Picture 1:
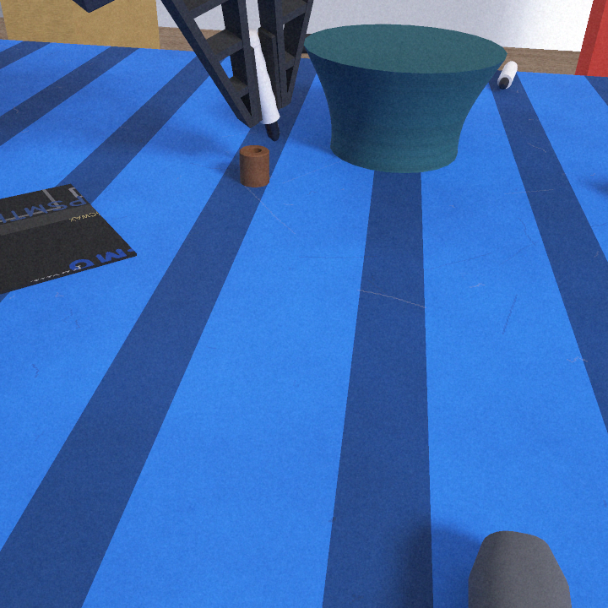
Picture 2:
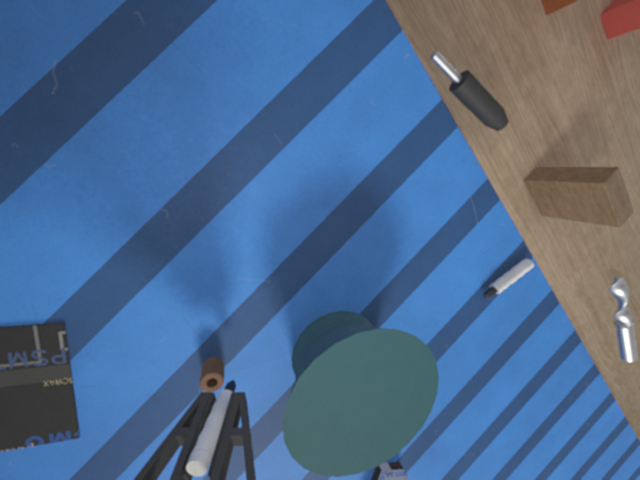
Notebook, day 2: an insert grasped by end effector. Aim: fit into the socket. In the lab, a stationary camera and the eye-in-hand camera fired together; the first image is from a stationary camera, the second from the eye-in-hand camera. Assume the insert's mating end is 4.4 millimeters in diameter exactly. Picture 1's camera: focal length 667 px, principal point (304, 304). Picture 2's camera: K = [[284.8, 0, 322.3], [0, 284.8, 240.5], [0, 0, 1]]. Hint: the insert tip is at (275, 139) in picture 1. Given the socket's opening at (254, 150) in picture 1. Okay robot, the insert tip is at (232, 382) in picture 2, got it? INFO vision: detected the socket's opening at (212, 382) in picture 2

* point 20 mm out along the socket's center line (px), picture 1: (253, 89)
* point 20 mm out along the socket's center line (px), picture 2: (209, 420)
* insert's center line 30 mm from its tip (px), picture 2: (205, 447)
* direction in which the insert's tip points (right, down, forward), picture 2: [0.00, -0.25, 0.97]
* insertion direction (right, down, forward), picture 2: [-0.30, -0.23, 0.92]
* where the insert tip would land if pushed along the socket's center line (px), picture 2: (232, 379)
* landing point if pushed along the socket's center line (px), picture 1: (275, 145)
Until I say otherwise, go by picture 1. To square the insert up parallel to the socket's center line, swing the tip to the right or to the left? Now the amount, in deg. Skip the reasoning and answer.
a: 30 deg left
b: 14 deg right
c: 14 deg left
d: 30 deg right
c
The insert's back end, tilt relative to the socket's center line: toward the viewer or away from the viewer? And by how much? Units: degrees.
toward, 11 deg
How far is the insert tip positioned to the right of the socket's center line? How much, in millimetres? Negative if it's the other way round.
+7
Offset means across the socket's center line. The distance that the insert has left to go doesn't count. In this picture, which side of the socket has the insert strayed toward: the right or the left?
It has strayed toward the right.
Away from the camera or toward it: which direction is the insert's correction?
Toward the camera.
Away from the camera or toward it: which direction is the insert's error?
Away from the camera.
